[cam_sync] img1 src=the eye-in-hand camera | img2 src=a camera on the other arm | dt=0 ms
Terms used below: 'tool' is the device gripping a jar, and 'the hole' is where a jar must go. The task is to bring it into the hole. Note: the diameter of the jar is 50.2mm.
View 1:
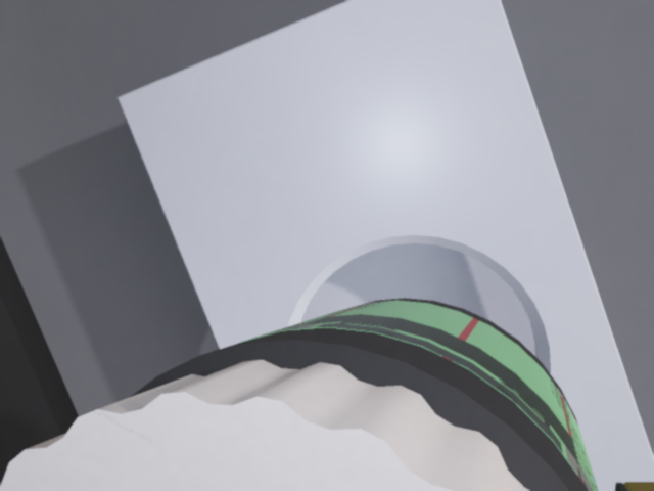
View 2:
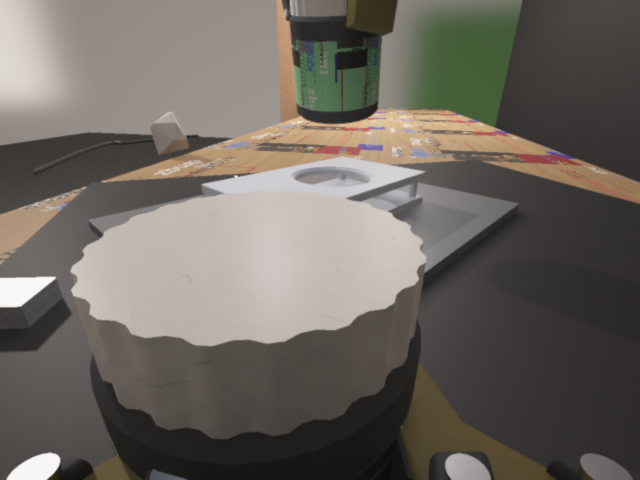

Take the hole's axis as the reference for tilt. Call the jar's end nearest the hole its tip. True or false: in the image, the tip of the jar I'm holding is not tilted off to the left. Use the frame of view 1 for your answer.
True
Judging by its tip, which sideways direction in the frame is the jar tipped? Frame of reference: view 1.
Right
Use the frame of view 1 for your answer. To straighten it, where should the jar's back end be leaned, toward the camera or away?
It should be leaned away from the camera.
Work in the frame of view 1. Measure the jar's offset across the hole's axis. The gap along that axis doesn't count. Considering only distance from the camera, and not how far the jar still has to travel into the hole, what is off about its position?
It is too far from the camera
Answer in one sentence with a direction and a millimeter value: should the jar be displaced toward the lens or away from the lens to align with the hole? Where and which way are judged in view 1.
It should be displaced 1 mm toward the lens.
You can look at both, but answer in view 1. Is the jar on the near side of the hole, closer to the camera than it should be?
No
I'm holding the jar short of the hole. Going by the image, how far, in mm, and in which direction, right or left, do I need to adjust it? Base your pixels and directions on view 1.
1 mm, right
